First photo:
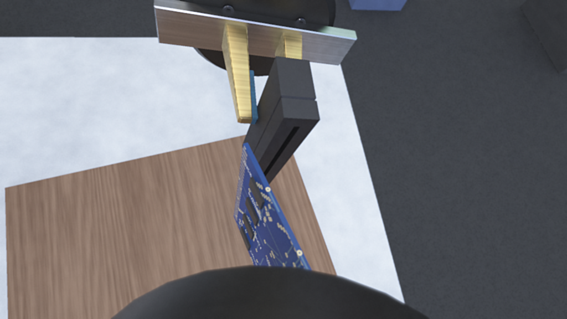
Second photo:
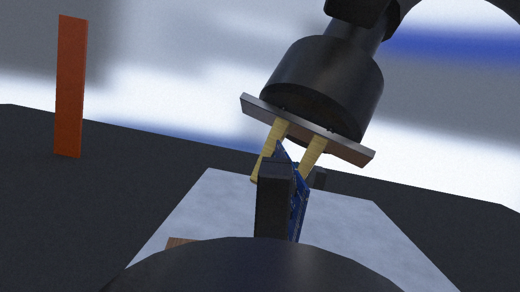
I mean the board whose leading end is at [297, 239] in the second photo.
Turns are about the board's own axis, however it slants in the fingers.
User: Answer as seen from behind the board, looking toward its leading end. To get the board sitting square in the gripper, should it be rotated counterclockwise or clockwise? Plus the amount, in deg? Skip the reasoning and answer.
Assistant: counterclockwise, 14 degrees
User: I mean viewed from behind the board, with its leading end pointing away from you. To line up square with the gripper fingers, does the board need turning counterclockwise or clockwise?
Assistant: counterclockwise
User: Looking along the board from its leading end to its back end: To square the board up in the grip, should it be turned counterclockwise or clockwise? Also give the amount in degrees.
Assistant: clockwise, 14 degrees
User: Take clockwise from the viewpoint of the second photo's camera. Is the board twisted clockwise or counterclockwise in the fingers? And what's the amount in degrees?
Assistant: counterclockwise, 14 degrees
